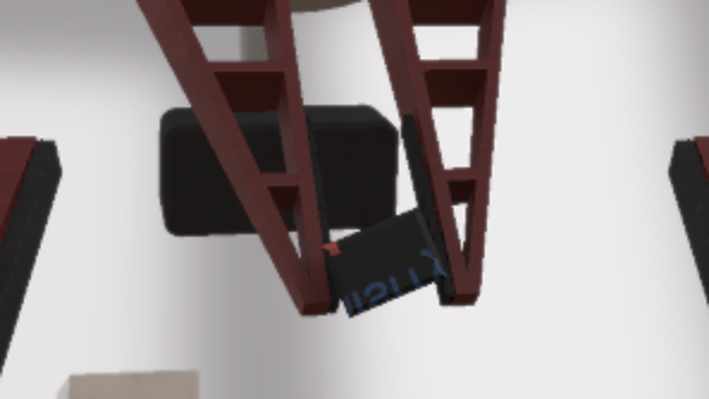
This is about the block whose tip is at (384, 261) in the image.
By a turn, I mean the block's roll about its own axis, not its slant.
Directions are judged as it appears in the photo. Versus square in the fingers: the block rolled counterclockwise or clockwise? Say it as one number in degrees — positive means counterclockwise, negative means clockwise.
19.2
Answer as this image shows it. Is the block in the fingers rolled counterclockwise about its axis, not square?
Yes
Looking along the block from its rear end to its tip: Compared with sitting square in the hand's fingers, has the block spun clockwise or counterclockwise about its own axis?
Clockwise
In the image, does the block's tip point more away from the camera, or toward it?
Toward
